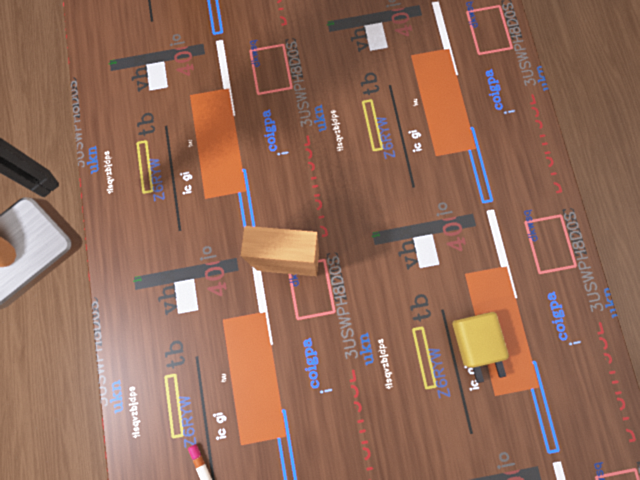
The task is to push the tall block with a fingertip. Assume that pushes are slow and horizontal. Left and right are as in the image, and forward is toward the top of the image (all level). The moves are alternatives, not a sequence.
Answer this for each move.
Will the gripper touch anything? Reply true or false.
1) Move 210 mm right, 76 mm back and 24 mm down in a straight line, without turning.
true
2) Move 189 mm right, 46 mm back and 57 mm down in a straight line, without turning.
true
